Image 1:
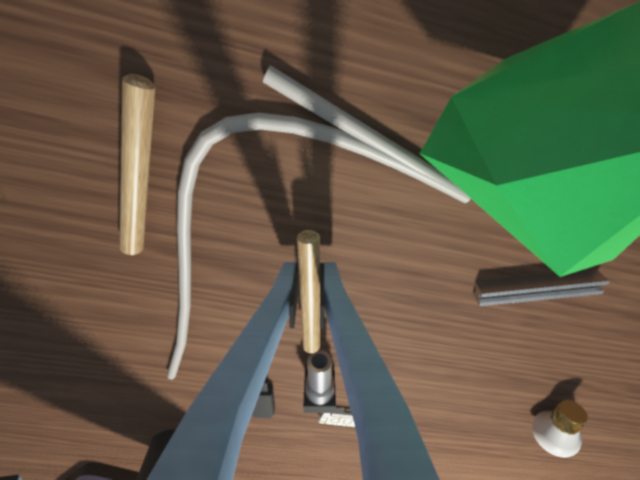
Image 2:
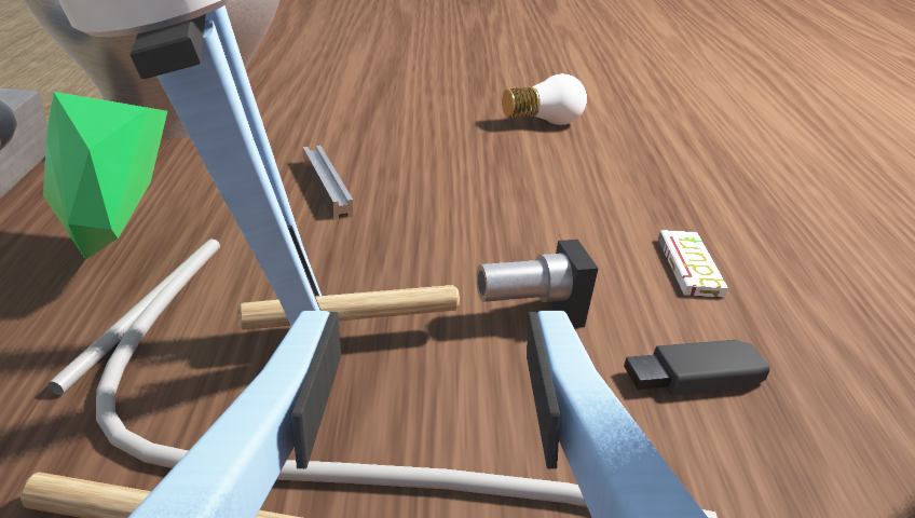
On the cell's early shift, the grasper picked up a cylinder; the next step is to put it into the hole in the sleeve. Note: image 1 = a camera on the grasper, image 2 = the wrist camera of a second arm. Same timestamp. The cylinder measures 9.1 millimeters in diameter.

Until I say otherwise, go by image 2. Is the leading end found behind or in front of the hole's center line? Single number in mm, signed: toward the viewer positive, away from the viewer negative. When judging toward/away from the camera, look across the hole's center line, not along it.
2.2
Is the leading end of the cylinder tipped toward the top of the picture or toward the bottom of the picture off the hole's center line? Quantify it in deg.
0°
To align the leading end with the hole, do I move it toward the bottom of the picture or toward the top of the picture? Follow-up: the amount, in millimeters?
up, 4.4 mm
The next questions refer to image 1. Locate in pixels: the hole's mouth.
(319, 361)
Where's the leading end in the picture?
(311, 346)
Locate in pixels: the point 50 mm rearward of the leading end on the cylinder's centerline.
(309, 280)
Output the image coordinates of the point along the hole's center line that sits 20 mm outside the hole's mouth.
(319, 339)
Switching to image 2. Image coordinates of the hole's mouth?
(481, 283)
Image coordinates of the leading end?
(457, 297)
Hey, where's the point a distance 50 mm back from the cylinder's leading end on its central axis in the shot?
(315, 309)
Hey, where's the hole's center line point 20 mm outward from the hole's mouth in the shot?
(428, 287)
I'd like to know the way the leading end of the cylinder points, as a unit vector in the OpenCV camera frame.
[0.97, -0.07, 0.25]
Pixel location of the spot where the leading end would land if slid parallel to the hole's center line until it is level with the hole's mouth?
(484, 295)
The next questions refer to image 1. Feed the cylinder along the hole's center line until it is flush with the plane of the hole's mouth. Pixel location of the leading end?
(311, 357)
